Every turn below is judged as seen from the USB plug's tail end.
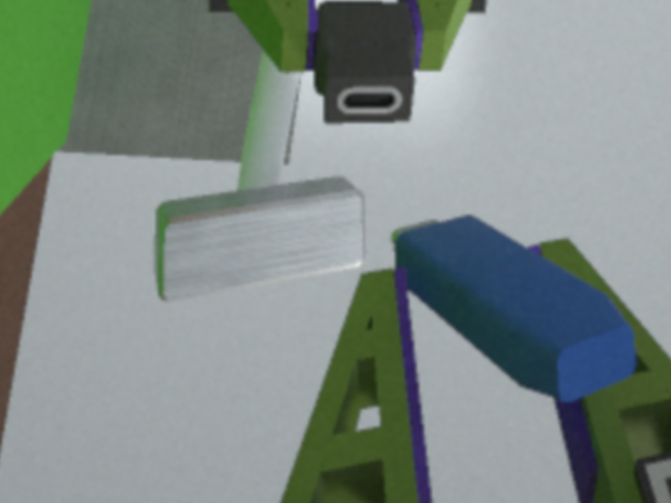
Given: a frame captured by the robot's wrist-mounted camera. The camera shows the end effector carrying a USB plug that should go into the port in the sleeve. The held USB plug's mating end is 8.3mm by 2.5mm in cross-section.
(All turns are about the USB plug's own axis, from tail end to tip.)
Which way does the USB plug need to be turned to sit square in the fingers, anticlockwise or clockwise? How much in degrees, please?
3° anticlockwise
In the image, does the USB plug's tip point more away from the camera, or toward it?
Away
